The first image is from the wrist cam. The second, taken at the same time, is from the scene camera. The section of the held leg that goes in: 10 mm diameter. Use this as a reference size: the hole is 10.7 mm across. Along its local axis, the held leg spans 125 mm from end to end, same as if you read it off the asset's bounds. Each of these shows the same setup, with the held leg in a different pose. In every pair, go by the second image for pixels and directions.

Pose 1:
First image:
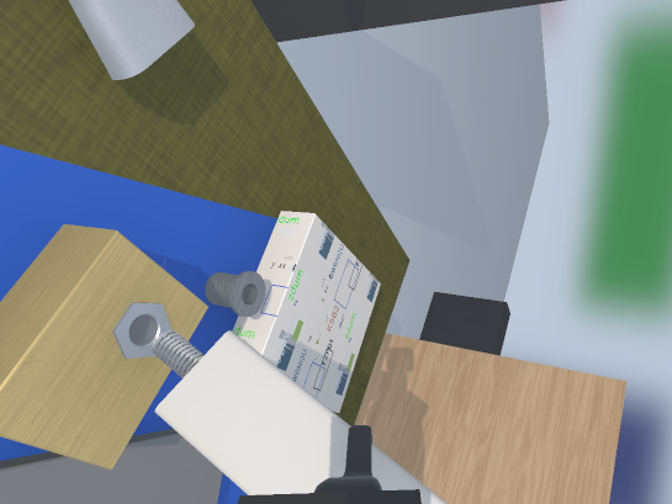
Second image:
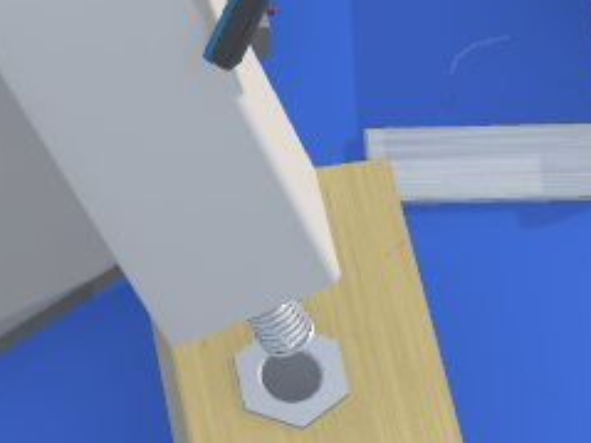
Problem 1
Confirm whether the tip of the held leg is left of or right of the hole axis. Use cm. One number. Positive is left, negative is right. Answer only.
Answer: 0.11
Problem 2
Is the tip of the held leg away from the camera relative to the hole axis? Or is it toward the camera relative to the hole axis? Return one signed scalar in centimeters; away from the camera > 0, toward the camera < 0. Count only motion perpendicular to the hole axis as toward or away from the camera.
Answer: 0.15
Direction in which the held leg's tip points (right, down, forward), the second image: [0.42, 0.60, 0.68]

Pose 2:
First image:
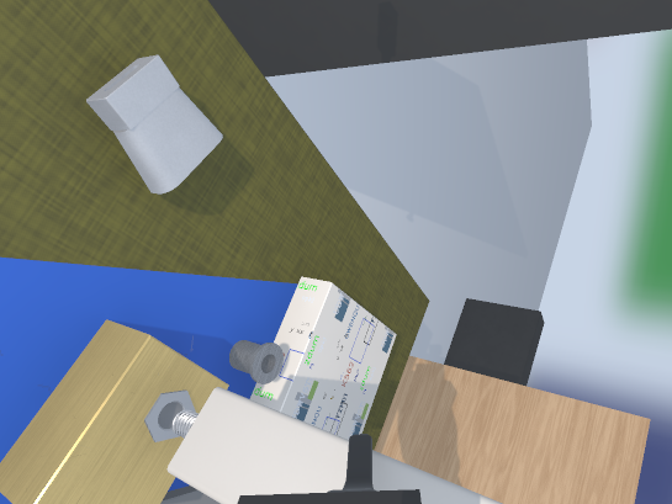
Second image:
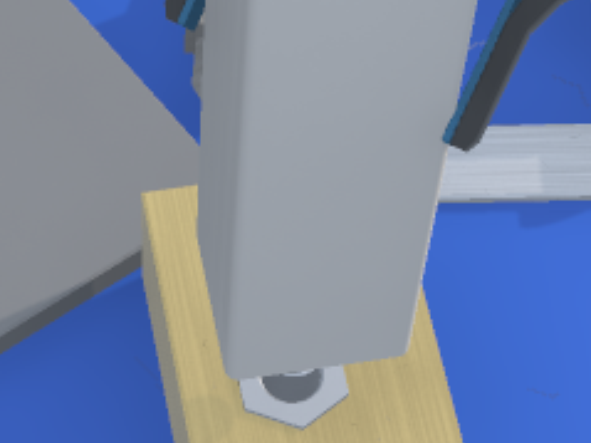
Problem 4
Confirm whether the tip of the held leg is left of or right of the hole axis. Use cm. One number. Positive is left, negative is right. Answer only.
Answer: -0.01
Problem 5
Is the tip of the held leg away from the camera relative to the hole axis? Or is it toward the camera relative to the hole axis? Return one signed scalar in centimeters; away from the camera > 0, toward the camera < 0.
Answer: 0.01
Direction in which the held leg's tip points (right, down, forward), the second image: [0.02, 0.45, 0.89]

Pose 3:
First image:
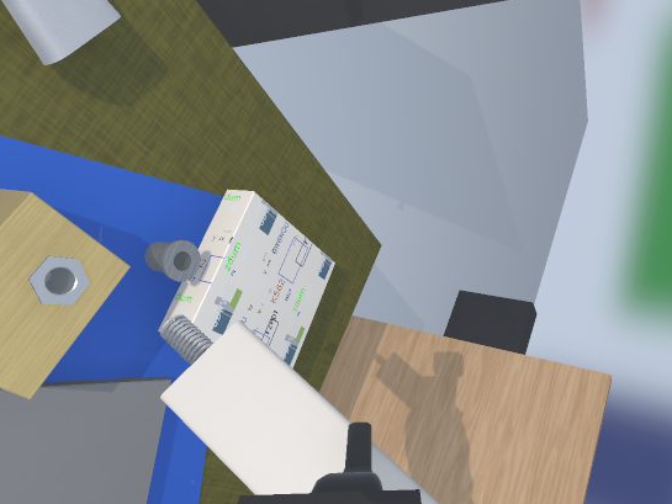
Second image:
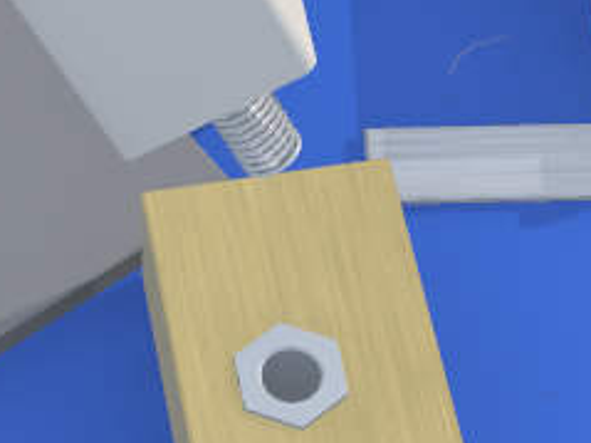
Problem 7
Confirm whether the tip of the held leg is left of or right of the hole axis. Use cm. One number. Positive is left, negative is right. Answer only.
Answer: 0.64
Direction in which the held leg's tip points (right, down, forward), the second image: [0.49, 0.58, 0.65]

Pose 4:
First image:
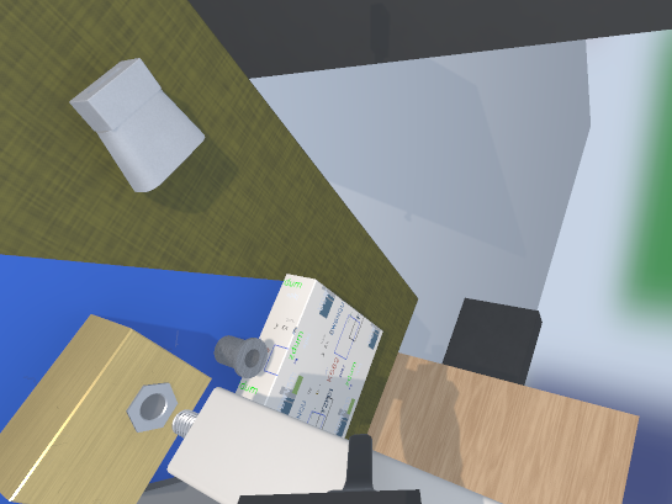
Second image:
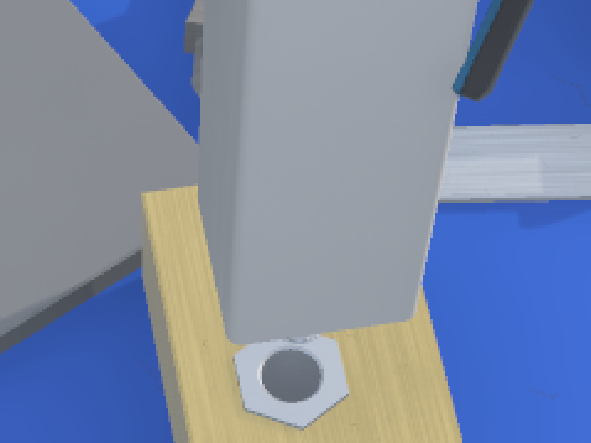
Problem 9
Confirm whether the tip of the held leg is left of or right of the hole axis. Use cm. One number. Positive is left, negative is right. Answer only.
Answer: 0.00
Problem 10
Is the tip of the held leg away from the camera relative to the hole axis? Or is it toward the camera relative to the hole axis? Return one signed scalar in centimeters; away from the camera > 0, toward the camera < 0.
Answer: 0.00
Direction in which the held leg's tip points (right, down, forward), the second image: [0.02, 0.45, 0.89]

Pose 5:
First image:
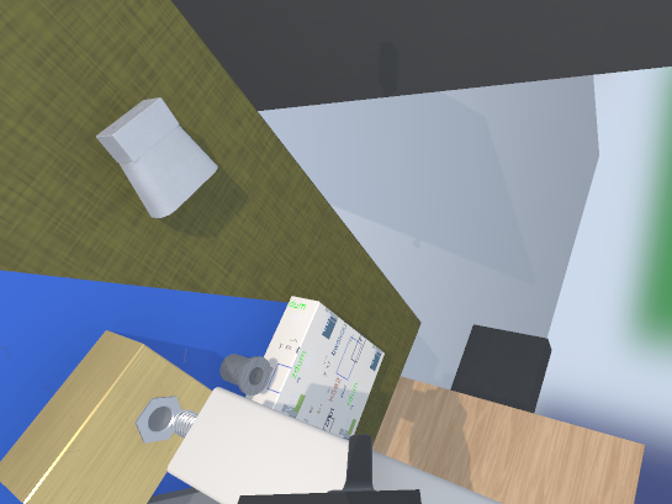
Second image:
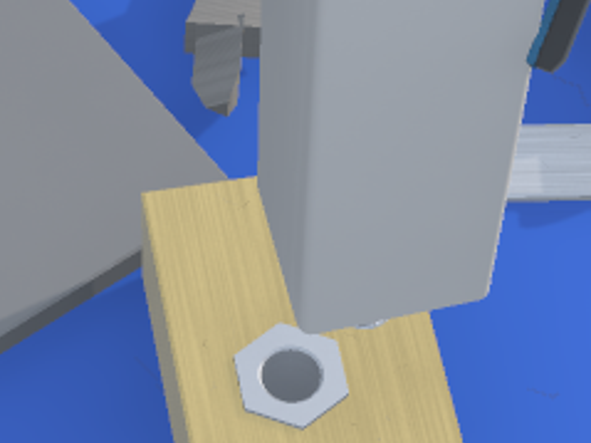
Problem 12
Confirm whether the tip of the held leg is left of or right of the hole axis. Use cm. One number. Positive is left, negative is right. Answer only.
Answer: -1.08
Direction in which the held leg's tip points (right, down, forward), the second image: [0.06, 0.45, 0.89]
